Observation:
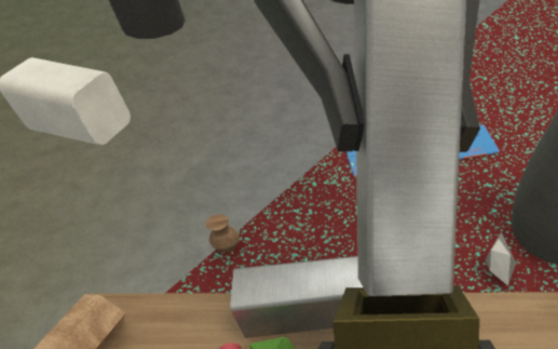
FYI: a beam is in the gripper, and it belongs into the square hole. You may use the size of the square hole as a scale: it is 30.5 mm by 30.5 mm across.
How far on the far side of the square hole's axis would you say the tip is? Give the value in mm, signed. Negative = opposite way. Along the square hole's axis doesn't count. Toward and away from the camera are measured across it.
5.8

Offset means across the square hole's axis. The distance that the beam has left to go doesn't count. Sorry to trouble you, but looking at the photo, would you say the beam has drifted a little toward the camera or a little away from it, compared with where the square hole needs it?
away

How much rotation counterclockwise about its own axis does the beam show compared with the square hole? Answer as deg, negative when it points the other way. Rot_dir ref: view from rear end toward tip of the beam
10

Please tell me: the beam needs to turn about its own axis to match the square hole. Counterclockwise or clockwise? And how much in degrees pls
Clockwise, 10°

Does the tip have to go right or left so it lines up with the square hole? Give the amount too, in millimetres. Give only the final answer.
Right, 0.4 mm

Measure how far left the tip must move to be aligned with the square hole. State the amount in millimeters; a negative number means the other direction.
-0.4
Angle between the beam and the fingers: 38°

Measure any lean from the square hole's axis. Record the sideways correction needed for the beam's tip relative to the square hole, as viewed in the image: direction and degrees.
Right, 2°

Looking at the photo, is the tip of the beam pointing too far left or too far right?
It's pointing too far left.
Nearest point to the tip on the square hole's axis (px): (404, 288)
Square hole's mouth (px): (404, 300)
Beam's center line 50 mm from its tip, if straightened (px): (400, 138)

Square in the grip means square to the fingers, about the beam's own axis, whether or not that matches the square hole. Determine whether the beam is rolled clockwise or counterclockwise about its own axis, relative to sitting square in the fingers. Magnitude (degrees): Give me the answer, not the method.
Clockwise, 7°

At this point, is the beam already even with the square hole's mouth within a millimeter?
No
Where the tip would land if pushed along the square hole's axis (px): (403, 296)
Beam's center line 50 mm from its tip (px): (405, 138)
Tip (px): (402, 284)
